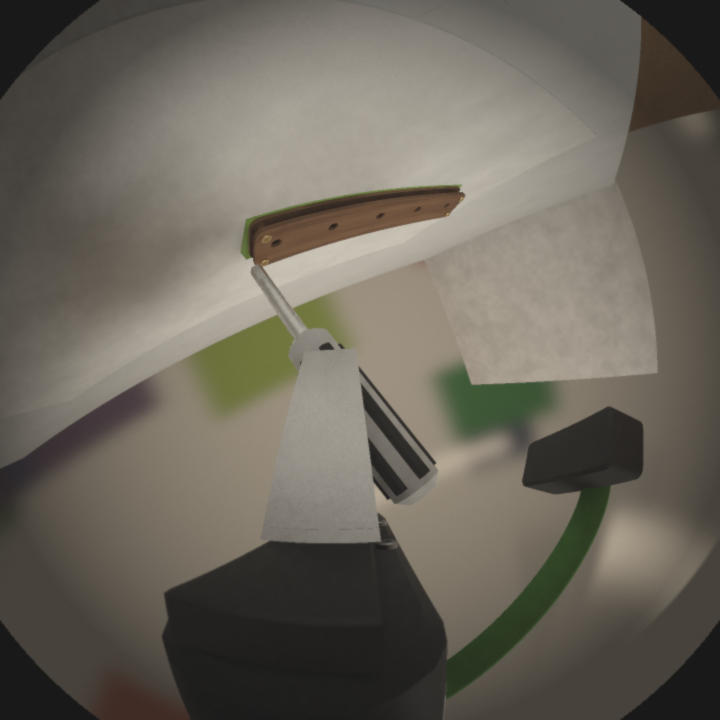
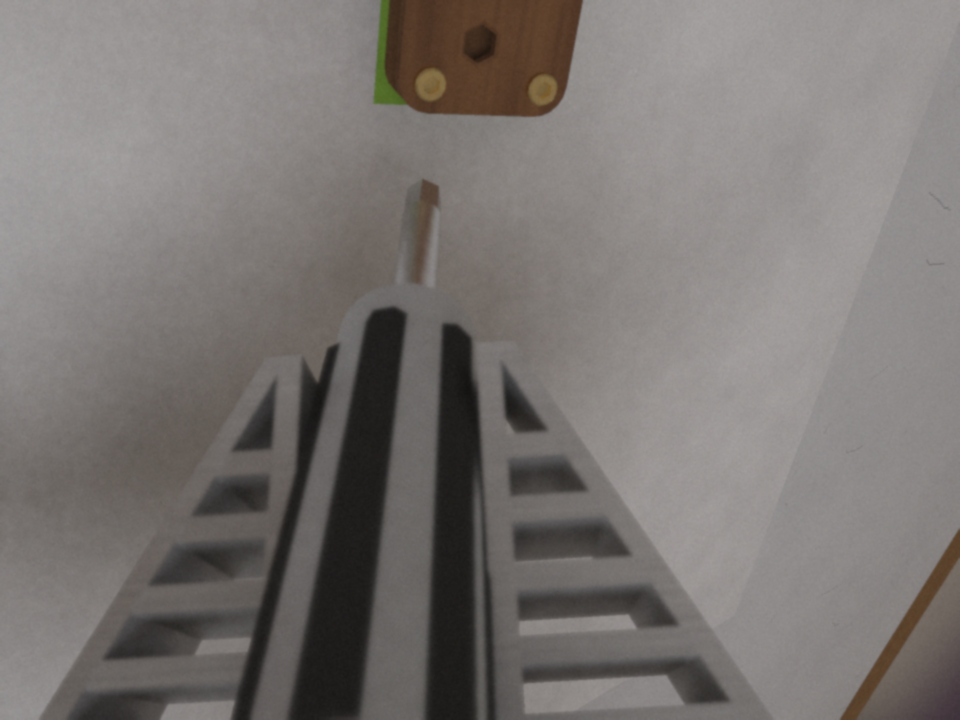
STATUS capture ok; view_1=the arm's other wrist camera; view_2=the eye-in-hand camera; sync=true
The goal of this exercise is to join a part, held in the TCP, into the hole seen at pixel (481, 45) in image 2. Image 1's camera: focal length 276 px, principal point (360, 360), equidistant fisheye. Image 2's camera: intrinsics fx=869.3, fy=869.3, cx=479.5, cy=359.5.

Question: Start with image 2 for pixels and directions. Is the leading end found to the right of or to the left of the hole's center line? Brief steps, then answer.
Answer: Leading end at (424, 195), hole at (481, 45)
Gap along the axis ≈ 19.2 mm
Pushed straight in, it lands at (393, 154)
Its miss has a component of 91.7 px left
Scale that way ≈ 5.37 px/mm
Offset = 91.7 / 5.37 = 17.1 mm
Final answer: Left
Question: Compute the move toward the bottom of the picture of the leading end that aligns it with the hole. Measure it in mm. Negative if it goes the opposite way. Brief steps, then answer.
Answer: Leading end at (424, 195), hole at (481, 45)
Gap along the axis ≈ 19.2 mm
Pushed straight in, it lands at (393, 154)
Its miss has a component of 98.5 px toward the bottom of the picture
Scale that way ≈ 5.56 px/mm
Offset = 98.5 / 5.56 = 17.7 mm
Final answer: -17.7
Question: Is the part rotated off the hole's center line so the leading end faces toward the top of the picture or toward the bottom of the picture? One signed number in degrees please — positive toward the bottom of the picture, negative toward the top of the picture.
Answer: 3
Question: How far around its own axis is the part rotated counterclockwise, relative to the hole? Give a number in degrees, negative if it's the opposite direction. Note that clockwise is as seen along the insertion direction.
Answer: 12
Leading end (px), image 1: (255, 269)
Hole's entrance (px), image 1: (276, 243)
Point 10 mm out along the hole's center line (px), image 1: (284, 257)
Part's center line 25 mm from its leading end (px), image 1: (279, 303)
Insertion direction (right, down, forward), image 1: [-0.51, -0.86, 0.05]
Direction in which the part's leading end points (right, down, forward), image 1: [-0.59, -0.73, 0.35]
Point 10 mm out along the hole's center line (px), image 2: (502, 60)
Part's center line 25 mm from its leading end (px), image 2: (417, 260)
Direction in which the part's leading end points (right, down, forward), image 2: [-0.01, -0.53, 0.85]
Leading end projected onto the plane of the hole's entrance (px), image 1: (240, 238)
